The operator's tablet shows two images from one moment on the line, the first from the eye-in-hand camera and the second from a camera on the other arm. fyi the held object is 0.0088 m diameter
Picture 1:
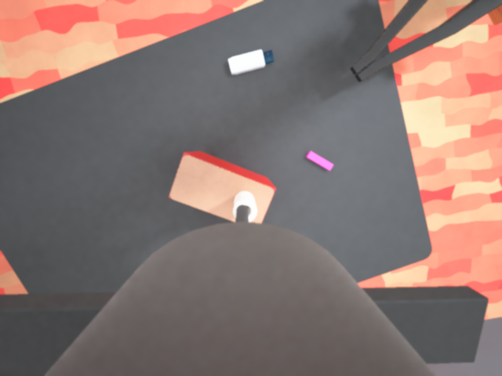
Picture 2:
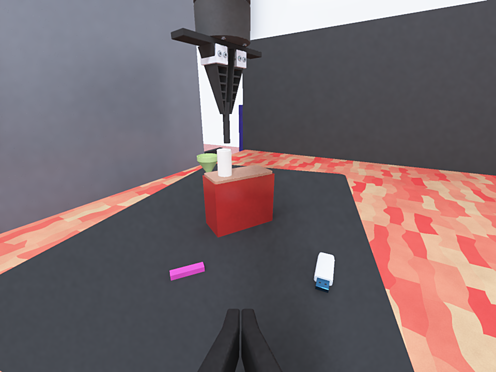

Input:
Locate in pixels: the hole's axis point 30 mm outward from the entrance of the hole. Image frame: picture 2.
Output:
x=223, y=126

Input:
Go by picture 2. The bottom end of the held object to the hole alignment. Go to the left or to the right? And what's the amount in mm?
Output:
left, 4.2 mm

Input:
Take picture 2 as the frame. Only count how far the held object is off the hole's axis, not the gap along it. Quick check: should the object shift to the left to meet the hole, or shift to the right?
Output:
It should shift to the left.

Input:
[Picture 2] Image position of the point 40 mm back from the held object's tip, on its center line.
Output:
x=225, y=110

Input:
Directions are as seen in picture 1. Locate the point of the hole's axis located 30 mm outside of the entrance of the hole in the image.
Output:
x=245, y=224

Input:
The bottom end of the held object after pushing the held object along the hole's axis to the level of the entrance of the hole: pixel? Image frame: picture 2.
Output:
x=227, y=149

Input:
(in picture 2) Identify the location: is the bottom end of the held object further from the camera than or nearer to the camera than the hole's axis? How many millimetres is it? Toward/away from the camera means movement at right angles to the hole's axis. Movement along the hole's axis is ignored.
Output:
nearer, 1.0 mm

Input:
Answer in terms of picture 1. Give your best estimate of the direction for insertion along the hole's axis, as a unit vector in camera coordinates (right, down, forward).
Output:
[-0.04, -0.18, 0.98]

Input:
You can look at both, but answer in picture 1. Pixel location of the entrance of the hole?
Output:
x=244, y=211

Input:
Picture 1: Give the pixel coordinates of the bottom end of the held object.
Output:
x=242, y=210

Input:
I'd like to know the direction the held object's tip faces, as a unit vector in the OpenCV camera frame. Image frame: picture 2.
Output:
[0.01, 0.93, 0.35]

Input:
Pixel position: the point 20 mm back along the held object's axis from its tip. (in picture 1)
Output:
x=242, y=218

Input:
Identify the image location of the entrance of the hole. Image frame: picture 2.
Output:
x=224, y=149

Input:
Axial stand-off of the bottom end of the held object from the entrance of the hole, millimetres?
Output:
8.8 mm

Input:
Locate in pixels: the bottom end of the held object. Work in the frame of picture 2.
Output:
x=227, y=143

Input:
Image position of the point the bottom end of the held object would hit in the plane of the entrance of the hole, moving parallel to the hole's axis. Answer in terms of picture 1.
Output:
x=242, y=207
